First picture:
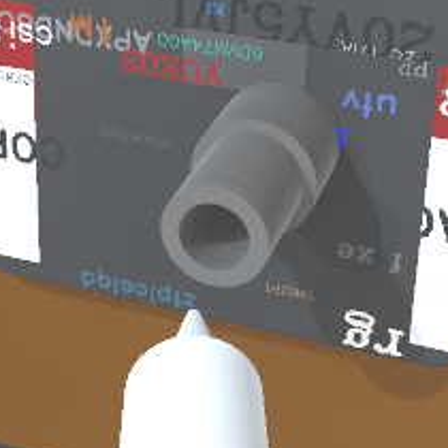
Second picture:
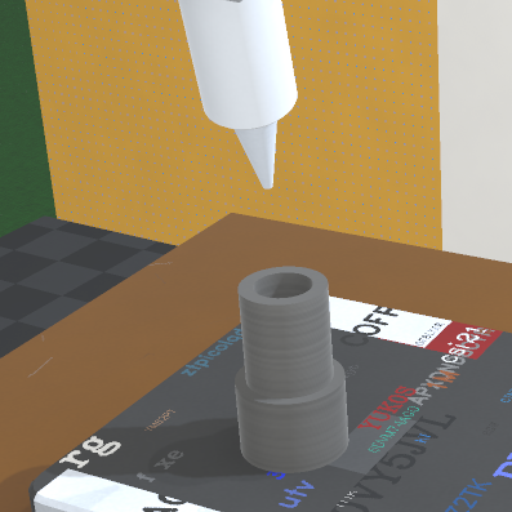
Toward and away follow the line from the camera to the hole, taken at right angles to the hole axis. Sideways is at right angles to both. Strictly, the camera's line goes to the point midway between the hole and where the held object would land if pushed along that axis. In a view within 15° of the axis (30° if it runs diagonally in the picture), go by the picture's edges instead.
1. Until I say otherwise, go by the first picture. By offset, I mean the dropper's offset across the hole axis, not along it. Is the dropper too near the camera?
Yes
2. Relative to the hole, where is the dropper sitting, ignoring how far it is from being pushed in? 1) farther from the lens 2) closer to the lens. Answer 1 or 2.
2
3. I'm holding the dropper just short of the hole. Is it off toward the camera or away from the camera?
It's off toward the camera.
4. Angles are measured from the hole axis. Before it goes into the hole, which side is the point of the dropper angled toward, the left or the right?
It's angled toward the left.
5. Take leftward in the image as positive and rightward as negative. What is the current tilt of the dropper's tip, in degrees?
14°
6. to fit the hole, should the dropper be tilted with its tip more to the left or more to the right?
right
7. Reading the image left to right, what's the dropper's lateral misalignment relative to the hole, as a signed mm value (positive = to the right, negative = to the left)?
+3.2 mm
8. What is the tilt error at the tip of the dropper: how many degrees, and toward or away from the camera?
14° away from the camera
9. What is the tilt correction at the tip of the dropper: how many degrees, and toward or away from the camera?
14° toward the camera
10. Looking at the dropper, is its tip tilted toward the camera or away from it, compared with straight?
away
